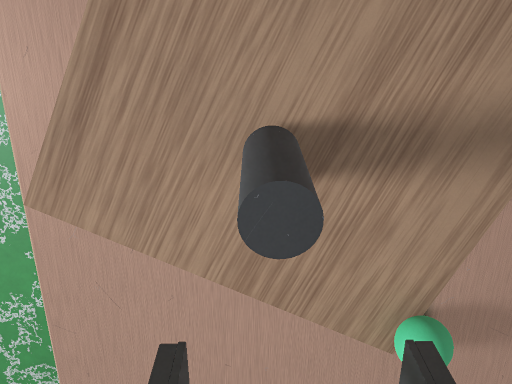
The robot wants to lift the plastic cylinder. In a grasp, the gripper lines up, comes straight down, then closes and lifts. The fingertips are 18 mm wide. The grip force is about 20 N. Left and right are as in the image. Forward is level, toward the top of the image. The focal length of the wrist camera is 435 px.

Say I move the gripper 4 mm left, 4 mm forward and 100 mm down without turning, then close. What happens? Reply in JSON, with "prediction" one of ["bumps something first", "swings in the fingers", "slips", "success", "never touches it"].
{"prediction": "success"}

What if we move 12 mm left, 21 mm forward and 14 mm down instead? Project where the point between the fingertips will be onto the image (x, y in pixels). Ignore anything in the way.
(247, 269)

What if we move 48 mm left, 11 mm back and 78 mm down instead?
(170, 254)

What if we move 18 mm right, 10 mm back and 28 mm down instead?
(341, 327)
